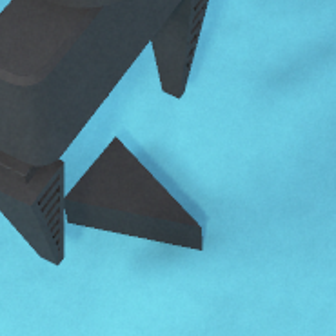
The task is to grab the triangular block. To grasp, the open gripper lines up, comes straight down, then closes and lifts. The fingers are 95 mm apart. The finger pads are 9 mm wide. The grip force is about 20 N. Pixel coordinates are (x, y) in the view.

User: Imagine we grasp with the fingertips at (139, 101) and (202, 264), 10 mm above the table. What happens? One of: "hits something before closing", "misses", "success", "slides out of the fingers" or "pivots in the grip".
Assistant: success
